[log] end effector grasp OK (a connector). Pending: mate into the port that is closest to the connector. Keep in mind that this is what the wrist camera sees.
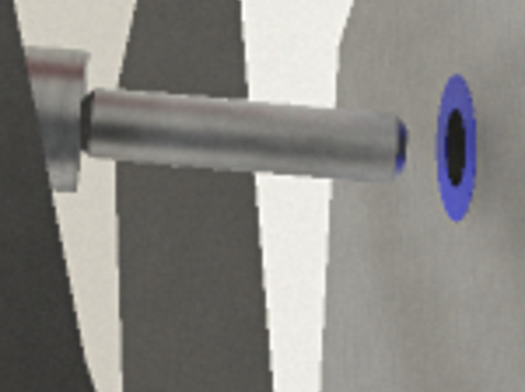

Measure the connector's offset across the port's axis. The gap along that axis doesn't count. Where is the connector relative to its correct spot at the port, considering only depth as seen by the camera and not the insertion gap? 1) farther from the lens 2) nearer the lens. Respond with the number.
1

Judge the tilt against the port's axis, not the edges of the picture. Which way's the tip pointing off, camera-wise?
Toward the camera.

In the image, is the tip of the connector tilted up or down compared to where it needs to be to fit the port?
down

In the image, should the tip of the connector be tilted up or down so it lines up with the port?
up

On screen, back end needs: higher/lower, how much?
Lower, 4°
